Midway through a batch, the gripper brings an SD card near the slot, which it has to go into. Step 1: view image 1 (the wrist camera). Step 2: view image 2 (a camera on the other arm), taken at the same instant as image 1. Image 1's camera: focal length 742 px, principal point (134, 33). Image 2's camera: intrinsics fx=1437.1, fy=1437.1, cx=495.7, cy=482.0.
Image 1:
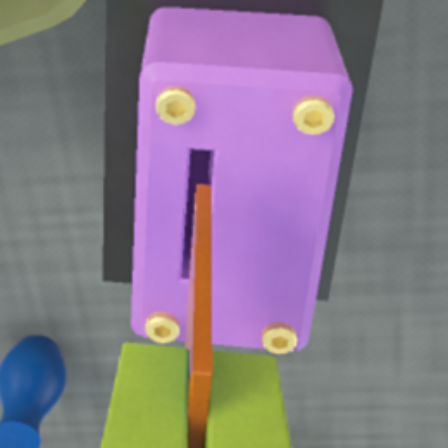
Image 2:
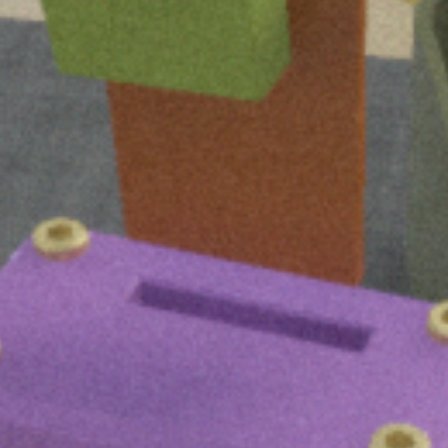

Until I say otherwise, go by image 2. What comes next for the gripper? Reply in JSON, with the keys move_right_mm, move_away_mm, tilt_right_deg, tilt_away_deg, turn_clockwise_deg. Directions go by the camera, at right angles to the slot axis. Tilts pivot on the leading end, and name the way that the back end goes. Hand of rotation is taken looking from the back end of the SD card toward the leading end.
{"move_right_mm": 0.1, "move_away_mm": 0.3, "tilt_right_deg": 0, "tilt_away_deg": 0, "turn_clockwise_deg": 0}
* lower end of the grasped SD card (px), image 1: (198, 250)
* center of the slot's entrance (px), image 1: (197, 219)
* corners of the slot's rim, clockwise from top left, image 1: (190, 150), (214, 151), (203, 282), (180, 280)
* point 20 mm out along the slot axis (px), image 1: (194, 317)
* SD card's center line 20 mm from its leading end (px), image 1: (196, 361)
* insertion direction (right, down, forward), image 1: [0.09, -0.42, 0.90]
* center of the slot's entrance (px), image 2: (248, 313)
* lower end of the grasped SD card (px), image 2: (244, 259)
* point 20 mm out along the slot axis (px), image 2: (238, 144)
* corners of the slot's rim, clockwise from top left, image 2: (139, 278), (372, 328), (361, 350), (124, 298)
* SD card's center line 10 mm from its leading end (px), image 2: (239, 172)
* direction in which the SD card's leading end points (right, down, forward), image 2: [-0.07, 0.71, 0.70]
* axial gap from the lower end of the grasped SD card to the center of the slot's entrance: 7.1 mm
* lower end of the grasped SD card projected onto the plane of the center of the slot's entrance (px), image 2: (247, 315)
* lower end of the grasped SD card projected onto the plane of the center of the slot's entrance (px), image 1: (199, 219)
